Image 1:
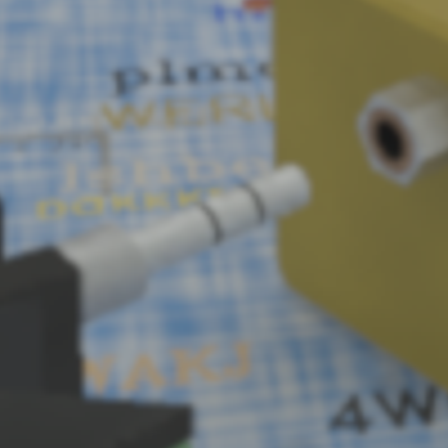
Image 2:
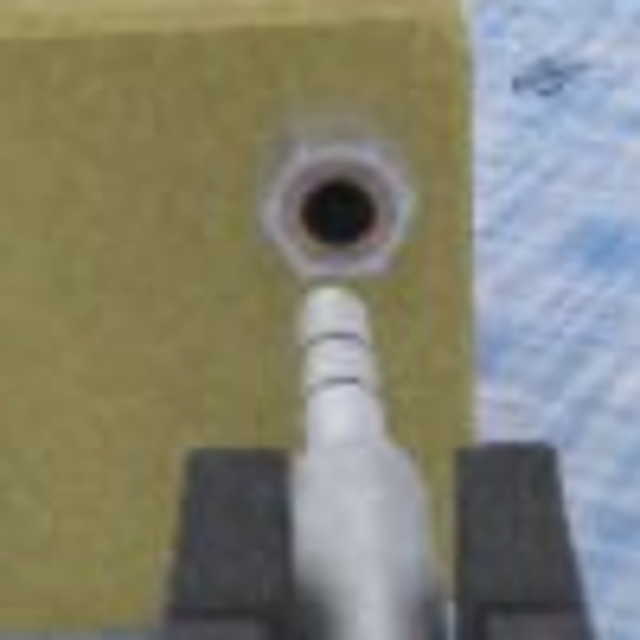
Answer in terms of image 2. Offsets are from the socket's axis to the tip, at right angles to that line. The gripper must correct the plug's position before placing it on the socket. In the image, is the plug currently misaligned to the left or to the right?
To the left

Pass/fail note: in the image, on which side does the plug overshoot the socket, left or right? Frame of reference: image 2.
Left

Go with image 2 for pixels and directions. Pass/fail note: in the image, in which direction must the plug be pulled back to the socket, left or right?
Right

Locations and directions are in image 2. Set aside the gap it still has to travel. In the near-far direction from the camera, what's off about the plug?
It's too far from the camera.

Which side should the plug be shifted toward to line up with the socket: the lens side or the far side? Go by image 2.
the lens side
